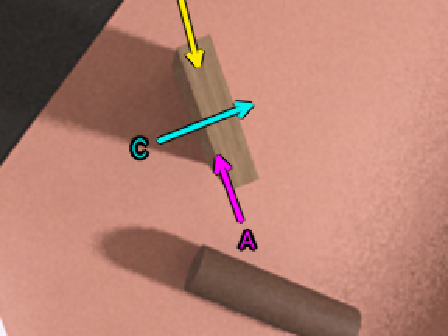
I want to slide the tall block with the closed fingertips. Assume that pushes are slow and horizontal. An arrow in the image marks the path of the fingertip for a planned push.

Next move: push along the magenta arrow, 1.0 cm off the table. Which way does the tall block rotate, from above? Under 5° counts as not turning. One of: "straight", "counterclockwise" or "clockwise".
straight

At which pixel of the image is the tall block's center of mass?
(208, 113)

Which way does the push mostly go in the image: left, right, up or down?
up

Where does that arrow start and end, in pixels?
From (240, 220) to (218, 158)
